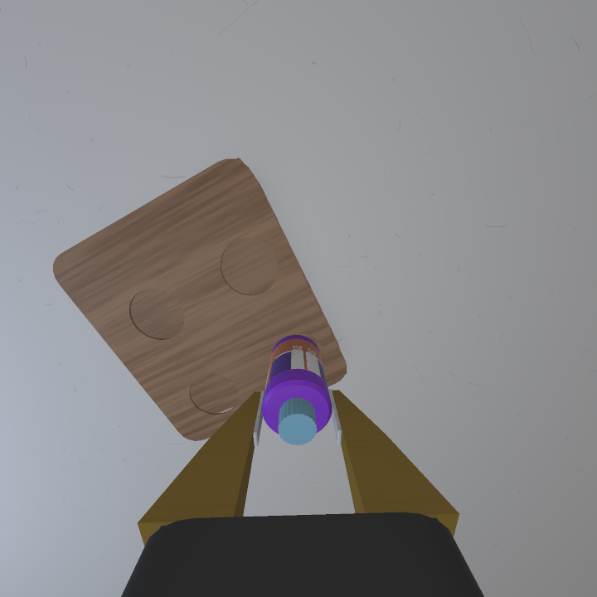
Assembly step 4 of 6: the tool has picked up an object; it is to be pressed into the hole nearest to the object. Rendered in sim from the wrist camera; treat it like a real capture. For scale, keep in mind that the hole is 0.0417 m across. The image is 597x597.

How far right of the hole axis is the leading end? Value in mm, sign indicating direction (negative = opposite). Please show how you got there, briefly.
Leading end at [295, 356], hole at [298, 356]
Gap along the axis ≈ 0.3 mm
Pushed straight in, it lands at [295, 355]
Its miss has a component of 2.6 px left
Scale that way ≈ 1.22 px/mm
Offset = 2.6 / 1.22 = 2.1 mm
Final answer: -2.1

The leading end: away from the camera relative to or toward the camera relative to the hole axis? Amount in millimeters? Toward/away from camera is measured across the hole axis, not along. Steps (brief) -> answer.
Leading end at [295, 356], hole at [298, 356]
Gap along the axis ≈ 0.3 mm
Pushed straight in, it lands at [295, 355]
Its miss has a component of 0.7 px toward the camera
Scale that way ≈ 1.09 px/mm
Offset = 0.7 / 1.09 = 0.6 mm
Final answer: toward, 0.6 mm

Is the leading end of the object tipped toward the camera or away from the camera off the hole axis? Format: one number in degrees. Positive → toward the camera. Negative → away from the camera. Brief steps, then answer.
Leading end at [295, 356]
50 mm back along its center line: [296, 396]
If it were straight, that would be at [296, 396]
The difference has a component of 0.6 px toward the camera
At about 1.38 px/mm, that's 0.6 / 1.38 = 0.4 mm
Its tail end leans asin(0.4 / 50) = 0° that way
Final answer: 0

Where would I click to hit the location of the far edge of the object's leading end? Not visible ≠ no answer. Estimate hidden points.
[296, 375]

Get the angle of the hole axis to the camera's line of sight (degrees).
29 degrees

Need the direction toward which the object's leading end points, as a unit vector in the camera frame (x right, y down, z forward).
[-0.01, -0.28, 0.96]

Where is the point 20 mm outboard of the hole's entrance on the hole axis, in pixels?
[299, 370]
